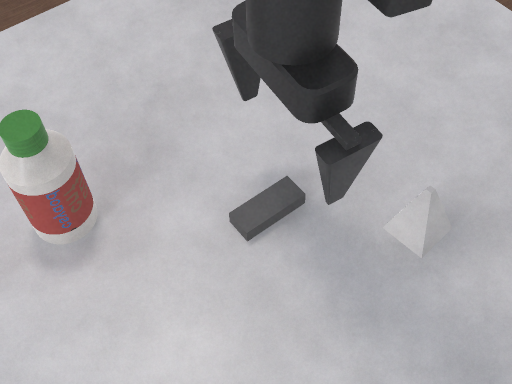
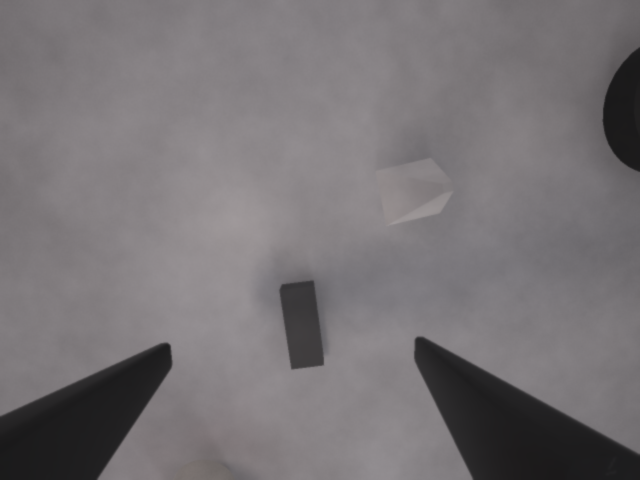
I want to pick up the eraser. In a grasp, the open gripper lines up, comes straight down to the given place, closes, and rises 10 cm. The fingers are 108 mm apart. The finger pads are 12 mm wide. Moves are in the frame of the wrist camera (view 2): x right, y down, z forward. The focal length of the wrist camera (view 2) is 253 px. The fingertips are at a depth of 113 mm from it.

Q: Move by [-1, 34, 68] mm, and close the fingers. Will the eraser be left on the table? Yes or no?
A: No
